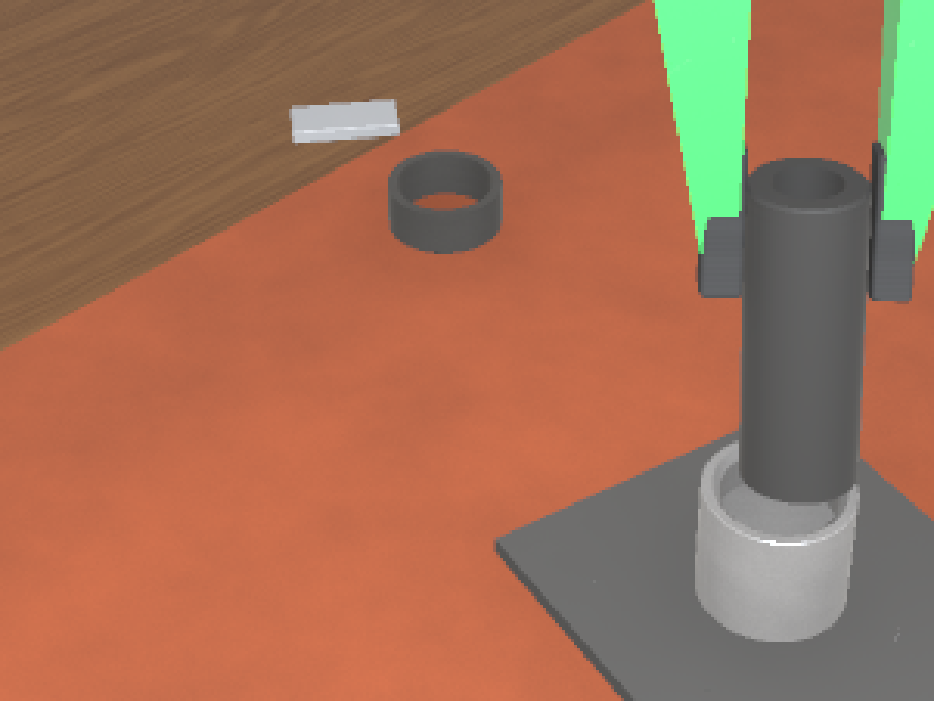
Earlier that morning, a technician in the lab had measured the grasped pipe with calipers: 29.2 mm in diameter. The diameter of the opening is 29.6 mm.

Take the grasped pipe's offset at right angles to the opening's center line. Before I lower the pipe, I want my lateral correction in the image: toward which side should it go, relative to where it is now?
The left.
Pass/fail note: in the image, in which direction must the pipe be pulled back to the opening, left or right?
Left
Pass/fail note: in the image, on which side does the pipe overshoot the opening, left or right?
Right
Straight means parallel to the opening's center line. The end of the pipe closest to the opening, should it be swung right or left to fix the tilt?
It should be swung left.
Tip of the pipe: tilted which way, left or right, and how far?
3° to the right
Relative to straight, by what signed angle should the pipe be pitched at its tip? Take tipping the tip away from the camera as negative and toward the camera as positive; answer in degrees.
-8°
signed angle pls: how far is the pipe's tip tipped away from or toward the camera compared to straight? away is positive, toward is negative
-8°
